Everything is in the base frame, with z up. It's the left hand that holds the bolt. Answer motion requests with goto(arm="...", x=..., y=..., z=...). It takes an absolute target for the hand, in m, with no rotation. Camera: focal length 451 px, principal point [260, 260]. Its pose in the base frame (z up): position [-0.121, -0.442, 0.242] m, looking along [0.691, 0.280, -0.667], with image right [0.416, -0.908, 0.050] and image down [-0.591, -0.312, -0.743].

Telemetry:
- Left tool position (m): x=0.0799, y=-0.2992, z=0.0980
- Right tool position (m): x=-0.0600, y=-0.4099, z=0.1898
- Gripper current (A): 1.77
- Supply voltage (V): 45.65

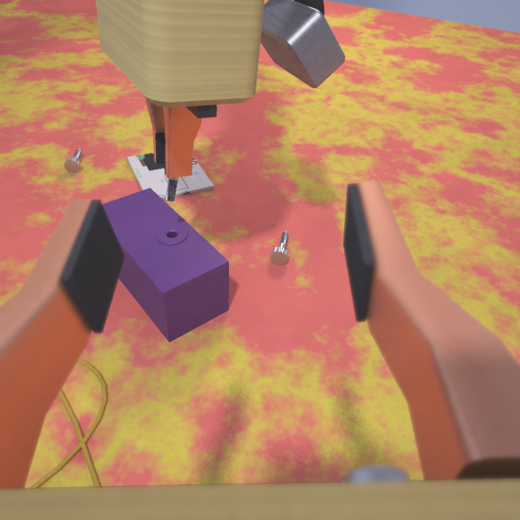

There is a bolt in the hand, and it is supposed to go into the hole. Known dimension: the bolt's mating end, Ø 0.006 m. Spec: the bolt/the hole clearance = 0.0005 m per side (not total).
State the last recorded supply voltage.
45.65 V
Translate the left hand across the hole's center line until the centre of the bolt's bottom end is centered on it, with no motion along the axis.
goto(arm="left", x=0.0800, y=-0.2979, z=0.0980)
